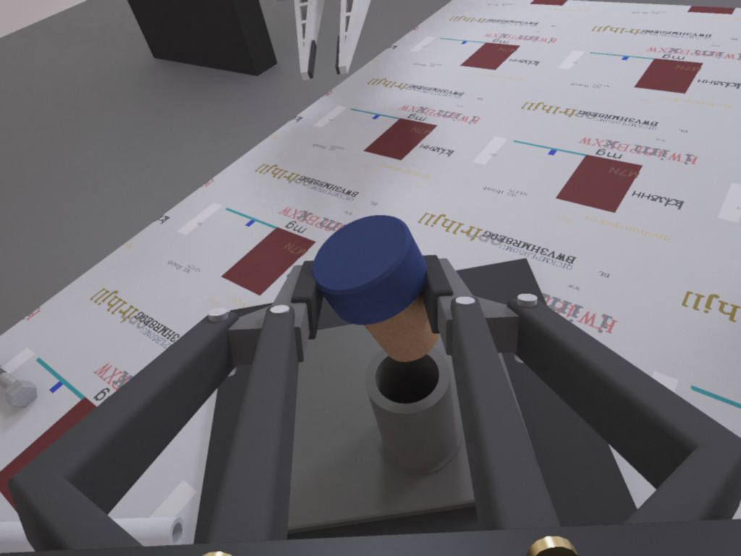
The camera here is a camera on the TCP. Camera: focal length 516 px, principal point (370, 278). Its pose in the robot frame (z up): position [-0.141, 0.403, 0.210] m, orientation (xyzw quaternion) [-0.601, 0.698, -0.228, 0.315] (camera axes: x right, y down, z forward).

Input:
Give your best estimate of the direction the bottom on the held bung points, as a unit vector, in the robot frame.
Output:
[-0.03, -0.25, -0.97]

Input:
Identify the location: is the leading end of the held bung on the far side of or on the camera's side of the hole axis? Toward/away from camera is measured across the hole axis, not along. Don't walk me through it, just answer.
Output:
far side

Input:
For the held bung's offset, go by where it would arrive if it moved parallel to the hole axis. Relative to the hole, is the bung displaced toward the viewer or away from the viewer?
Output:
Away from the viewer

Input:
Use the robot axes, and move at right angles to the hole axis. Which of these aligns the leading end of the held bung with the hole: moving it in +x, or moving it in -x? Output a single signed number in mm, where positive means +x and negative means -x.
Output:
-2.7

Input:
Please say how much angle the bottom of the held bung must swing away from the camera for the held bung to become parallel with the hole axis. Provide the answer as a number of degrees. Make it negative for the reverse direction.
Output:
2
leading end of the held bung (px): (411, 336)
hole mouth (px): (406, 375)
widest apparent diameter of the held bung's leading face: 58 px
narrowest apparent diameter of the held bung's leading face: 43 px
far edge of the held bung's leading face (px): (407, 315)
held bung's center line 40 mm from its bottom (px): (362, 257)
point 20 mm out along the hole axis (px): (399, 341)
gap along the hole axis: 18.1 mm
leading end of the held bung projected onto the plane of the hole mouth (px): (416, 367)
